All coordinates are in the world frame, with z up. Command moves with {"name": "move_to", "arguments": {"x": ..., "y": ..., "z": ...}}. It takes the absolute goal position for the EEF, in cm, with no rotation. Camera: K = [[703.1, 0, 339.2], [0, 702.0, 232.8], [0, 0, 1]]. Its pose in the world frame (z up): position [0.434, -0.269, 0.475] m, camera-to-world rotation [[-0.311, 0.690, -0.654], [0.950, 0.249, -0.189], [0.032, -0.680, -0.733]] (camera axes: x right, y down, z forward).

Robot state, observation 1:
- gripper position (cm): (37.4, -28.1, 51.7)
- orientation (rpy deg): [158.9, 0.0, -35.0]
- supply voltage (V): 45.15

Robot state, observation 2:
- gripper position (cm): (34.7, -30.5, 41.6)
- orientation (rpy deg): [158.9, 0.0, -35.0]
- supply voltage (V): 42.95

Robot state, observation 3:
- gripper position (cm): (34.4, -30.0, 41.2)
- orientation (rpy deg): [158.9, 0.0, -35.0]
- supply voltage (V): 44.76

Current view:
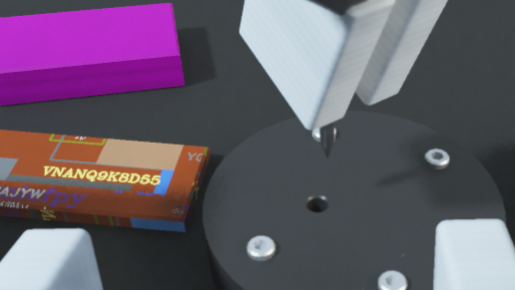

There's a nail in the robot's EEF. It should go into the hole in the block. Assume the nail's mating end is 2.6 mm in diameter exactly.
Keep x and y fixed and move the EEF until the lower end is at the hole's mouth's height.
{"name": "move_to", "arguments": {"x": 34.4, "y": -30.0, "z": 40.1}}
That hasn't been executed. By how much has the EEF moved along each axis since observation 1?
(-3.0, -1.9, -10.5)
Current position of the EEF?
(34.4, -30.0, 41.2)
